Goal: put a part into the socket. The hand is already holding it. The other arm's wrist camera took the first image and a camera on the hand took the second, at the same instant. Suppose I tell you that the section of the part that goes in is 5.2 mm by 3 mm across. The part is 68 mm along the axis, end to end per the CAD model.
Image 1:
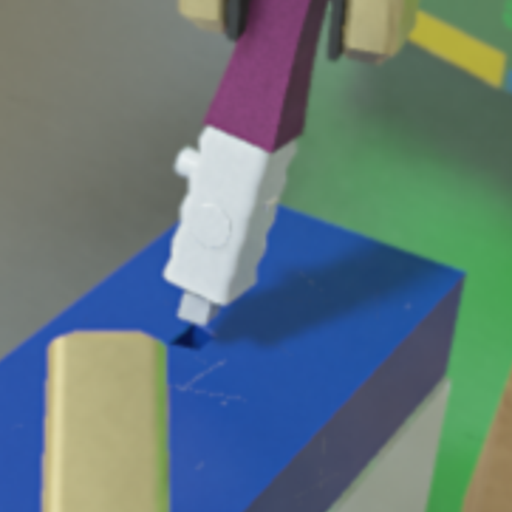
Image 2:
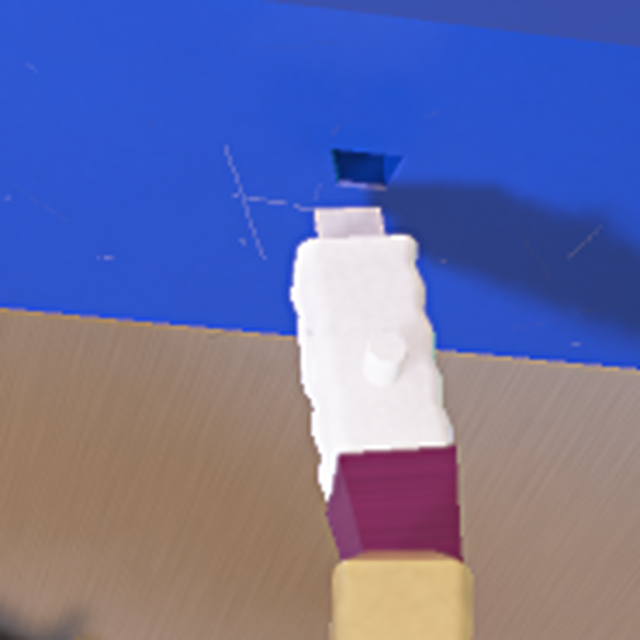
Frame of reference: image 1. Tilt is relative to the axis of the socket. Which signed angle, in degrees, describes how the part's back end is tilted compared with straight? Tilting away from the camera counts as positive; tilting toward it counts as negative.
+5°
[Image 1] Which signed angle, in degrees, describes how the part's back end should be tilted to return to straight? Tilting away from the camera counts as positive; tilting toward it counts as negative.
-5°
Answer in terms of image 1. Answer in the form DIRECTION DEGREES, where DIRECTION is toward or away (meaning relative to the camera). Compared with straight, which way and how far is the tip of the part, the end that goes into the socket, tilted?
toward 5
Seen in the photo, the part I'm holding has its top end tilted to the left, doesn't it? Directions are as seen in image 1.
No
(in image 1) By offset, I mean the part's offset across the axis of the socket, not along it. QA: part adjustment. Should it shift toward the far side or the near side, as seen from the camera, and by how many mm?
Far side, 2 mm
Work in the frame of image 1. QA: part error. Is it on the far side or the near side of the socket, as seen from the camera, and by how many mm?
Near side, 2 mm
